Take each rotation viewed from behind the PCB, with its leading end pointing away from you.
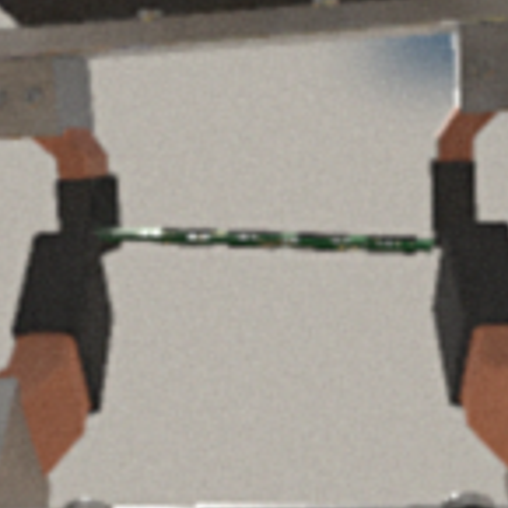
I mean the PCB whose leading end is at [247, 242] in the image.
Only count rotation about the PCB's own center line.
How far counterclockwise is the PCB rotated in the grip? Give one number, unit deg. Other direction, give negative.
4
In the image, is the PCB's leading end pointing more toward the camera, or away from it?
Toward
